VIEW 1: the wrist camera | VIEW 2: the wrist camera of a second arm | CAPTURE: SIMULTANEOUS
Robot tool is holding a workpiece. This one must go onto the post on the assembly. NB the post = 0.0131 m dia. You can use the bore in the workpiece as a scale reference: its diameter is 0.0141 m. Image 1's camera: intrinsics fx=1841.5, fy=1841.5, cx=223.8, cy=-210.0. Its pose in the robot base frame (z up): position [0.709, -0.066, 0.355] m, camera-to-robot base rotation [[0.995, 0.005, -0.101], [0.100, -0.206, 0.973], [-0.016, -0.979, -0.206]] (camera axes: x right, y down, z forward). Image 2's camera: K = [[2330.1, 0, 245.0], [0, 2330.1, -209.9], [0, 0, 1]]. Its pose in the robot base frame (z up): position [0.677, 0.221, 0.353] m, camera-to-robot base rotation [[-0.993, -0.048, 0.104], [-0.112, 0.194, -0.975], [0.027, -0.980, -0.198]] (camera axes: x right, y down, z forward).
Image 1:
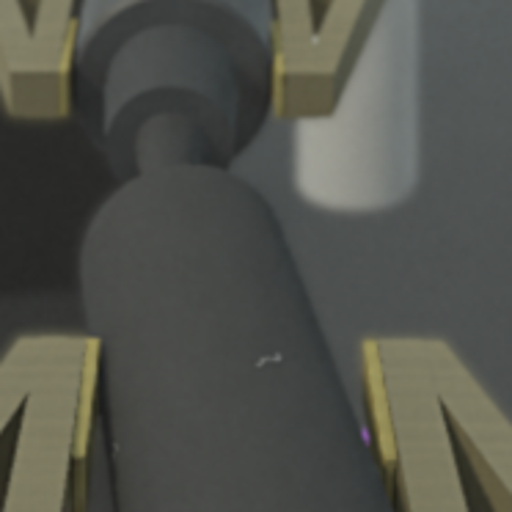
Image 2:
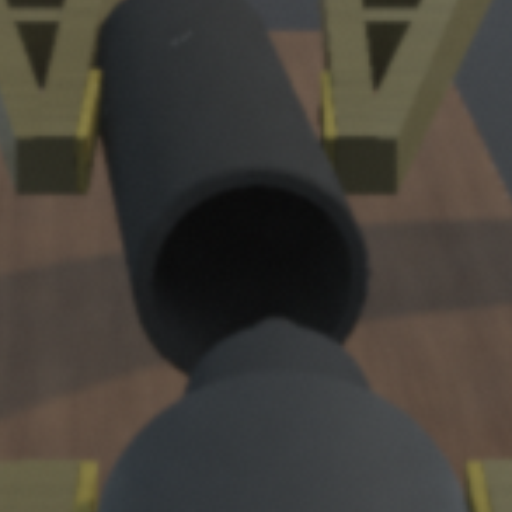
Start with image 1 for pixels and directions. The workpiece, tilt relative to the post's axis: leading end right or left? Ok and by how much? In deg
Left, 7°

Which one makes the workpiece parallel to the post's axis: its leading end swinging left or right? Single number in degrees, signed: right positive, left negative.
+7
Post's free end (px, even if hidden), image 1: (167, 192)
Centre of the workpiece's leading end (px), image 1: (183, 260)
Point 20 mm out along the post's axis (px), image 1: (163, 304)
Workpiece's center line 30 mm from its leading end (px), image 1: (239, 471)
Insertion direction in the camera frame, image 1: [-0.01, -0.21, 0.98]
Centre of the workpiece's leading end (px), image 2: (252, 281)
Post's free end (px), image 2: (275, 346)
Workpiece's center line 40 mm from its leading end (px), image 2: (191, 96)
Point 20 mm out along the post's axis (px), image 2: (272, 229)
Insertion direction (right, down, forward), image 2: [0.00, 0.19, -0.98]
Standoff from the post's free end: 12 mm
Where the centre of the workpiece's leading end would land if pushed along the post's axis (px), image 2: (253, 353)
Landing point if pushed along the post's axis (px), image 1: (184, 197)
